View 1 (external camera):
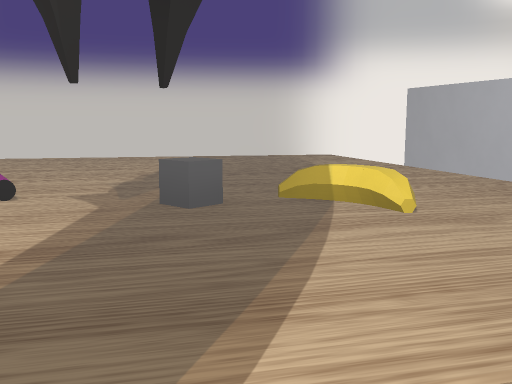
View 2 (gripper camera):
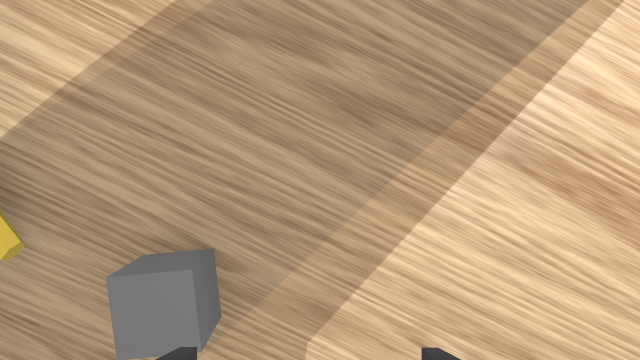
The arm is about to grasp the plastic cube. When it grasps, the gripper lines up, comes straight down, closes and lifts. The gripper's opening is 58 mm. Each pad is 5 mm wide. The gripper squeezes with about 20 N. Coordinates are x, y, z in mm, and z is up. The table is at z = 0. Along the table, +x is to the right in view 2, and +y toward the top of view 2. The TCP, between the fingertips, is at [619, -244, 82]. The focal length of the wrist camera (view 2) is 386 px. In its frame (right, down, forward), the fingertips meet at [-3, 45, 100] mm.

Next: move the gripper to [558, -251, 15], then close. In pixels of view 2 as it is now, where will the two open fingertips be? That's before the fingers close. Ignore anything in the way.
[100, 290] and [235, 291]

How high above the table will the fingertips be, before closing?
15 mm

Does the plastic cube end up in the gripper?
Yes.
